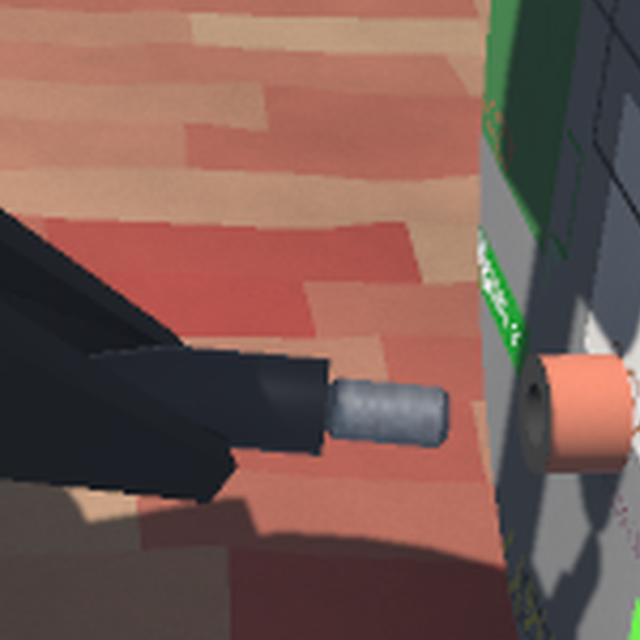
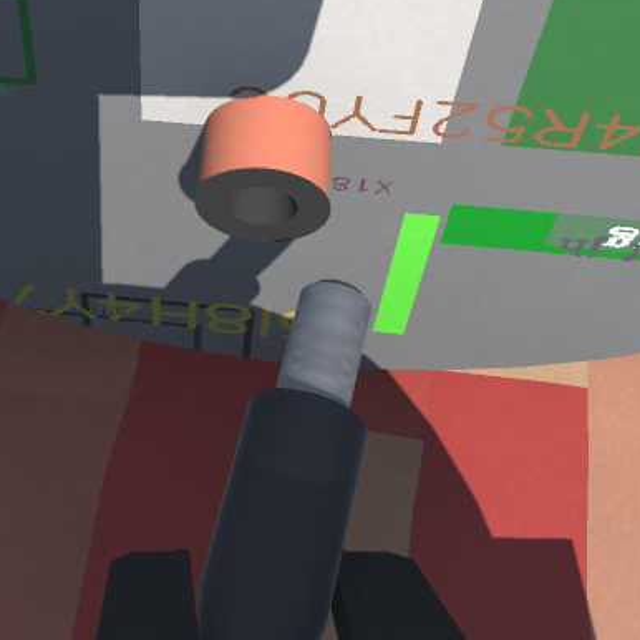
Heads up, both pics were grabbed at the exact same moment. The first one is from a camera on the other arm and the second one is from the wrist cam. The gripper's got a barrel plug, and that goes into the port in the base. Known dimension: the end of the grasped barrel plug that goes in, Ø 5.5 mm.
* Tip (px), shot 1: [448, 418]
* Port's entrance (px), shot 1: [535, 415]
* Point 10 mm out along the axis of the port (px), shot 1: [430, 416]
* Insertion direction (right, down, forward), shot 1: [0.99, -0.01, 0.12]
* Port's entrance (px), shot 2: [261, 206]
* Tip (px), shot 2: [337, 292]
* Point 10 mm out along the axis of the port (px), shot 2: [254, 309]
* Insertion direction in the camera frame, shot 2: [0.16, -0.81, 0.56]
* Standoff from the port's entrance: 0.010 m
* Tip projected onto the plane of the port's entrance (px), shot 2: [341, 186]
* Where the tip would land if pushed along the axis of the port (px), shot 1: [557, 416]

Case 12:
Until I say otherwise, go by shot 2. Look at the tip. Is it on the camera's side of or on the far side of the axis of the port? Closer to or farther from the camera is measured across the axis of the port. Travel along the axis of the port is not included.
Camera's side

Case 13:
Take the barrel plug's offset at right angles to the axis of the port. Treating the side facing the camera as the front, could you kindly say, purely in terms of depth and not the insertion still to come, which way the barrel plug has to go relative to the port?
Toward the back

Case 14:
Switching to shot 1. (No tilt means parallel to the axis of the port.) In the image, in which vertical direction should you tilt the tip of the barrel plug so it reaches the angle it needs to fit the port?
Up

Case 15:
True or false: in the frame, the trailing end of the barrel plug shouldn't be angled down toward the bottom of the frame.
False
